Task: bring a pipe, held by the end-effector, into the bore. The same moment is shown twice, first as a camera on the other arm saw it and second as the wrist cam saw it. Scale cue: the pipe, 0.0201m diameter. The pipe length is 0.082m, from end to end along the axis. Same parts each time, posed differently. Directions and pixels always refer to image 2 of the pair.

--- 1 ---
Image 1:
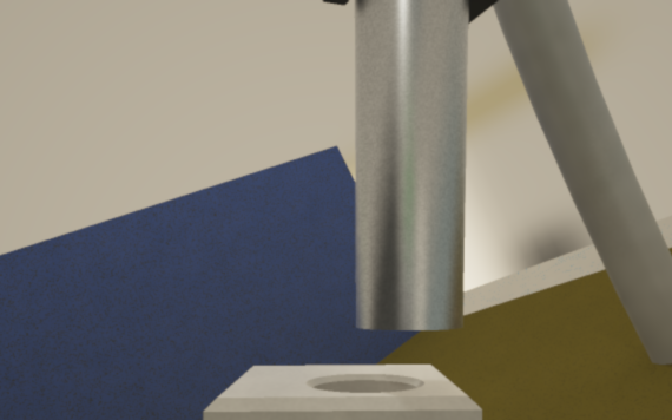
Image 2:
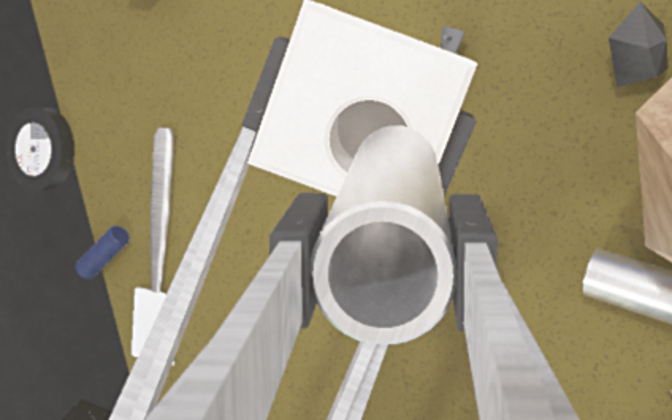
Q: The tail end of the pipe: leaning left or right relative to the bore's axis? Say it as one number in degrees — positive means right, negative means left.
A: 0
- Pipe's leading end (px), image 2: [396, 167]
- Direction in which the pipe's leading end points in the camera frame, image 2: [0.04, -0.13, 0.99]

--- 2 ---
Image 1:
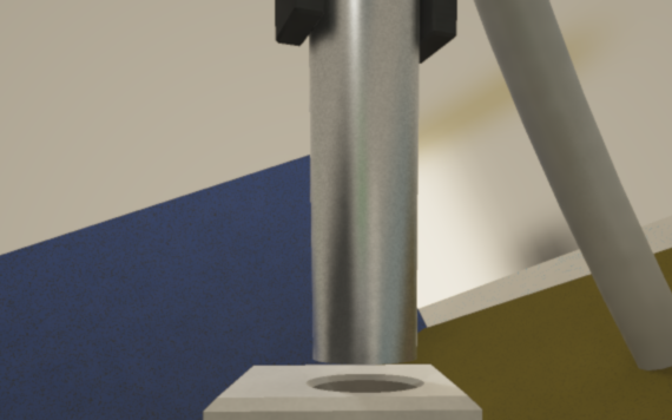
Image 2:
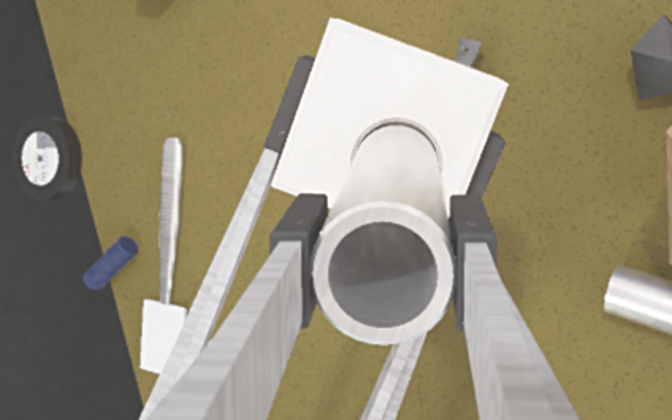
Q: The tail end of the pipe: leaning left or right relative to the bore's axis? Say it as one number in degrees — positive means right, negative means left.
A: 0
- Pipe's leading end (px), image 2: [396, 167]
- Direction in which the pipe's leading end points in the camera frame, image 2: [0.04, -0.13, 0.99]

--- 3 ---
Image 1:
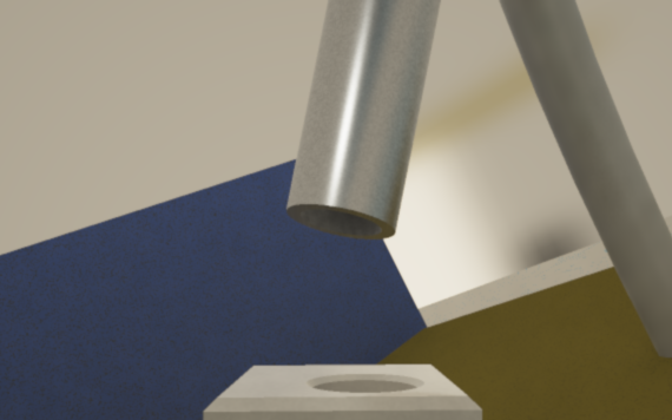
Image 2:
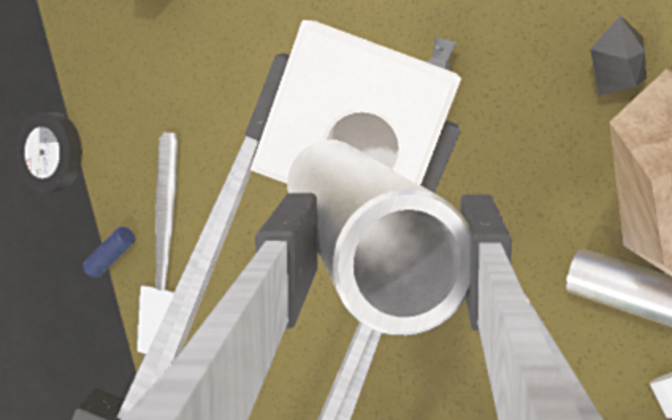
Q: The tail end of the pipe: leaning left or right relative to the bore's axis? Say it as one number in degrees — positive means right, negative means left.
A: 14
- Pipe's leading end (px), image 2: [329, 181]
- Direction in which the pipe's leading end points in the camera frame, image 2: [-0.19, -0.07, 0.98]

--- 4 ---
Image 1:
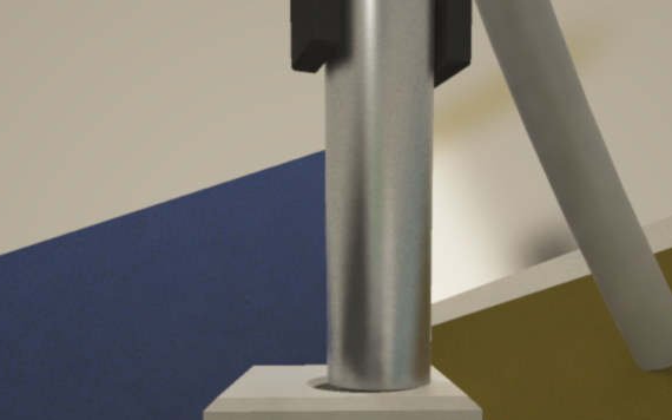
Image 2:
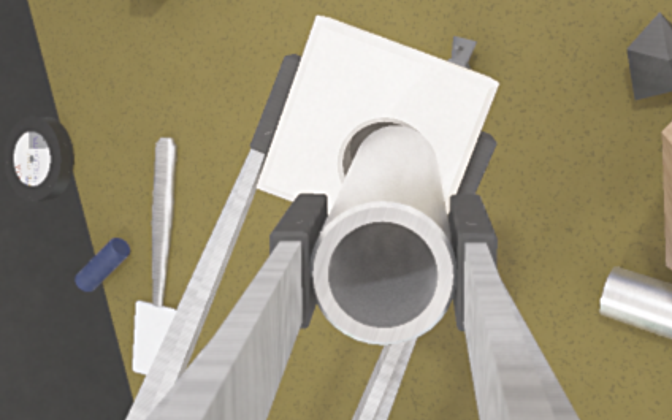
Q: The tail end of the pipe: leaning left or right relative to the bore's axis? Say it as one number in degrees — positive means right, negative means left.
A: 0
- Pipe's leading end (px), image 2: [396, 167]
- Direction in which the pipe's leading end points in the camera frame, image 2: [0.04, -0.13, 0.99]

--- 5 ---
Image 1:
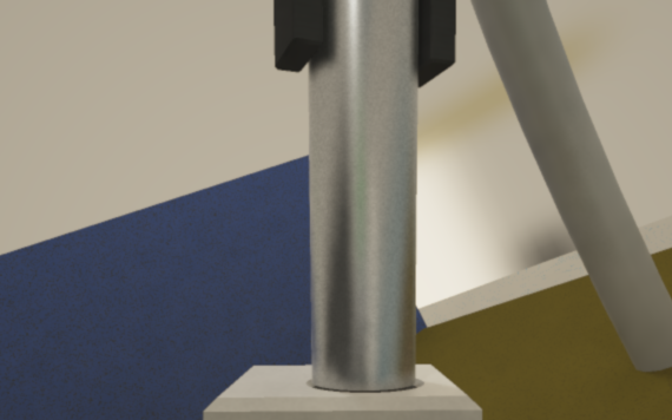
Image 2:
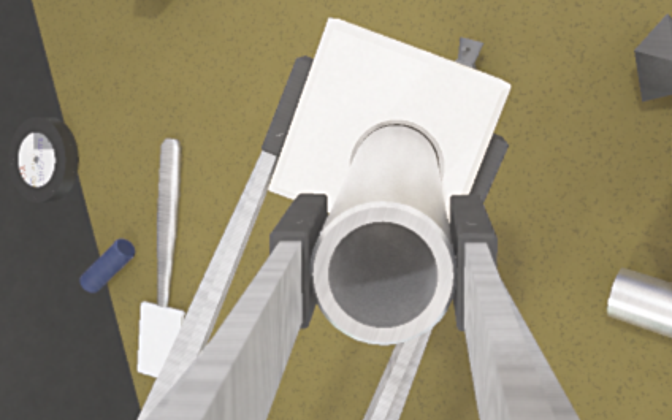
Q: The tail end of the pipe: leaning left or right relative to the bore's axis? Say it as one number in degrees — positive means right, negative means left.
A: 0
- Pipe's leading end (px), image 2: [395, 166]
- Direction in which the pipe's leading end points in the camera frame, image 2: [0.04, -0.13, 0.99]
